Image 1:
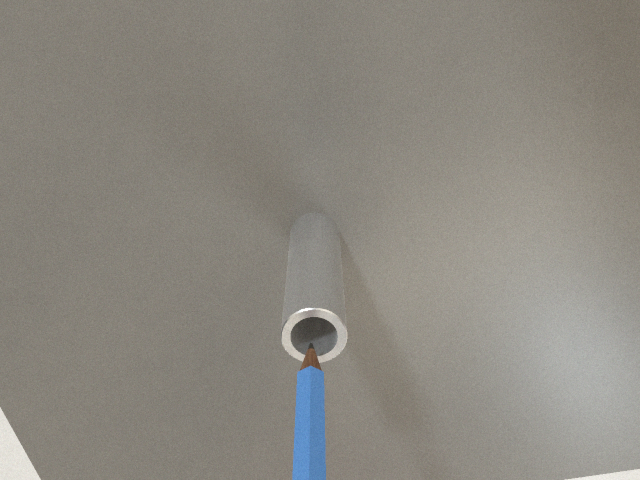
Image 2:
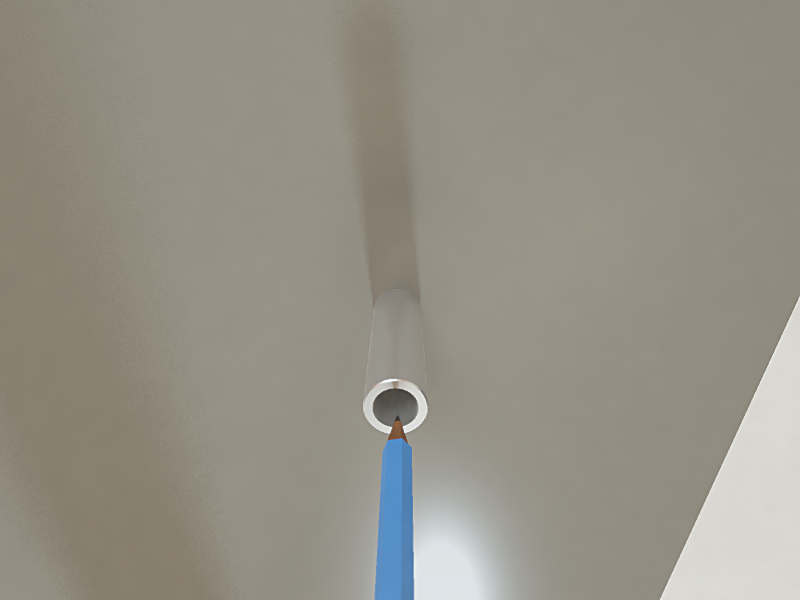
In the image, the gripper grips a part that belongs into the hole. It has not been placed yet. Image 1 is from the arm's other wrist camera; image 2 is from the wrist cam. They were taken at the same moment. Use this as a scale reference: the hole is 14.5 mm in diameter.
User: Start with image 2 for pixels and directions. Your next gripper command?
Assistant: It's lined up and straight, so slide it straight in.
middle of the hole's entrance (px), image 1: (314, 337)
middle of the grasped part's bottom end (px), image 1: (311, 343)
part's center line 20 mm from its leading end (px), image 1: (310, 387)
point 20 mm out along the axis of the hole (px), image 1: (313, 379)
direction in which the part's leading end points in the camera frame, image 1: [-0.01, -0.43, 0.91]
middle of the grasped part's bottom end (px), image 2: (397, 416)
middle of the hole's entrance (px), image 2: (395, 408)
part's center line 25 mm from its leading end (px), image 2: (396, 471)
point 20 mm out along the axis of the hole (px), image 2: (394, 448)
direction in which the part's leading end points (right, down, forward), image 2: [0.00, -0.41, 0.91]
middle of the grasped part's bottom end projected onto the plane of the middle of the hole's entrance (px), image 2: (397, 409)
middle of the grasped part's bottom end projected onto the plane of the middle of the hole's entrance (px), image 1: (311, 336)
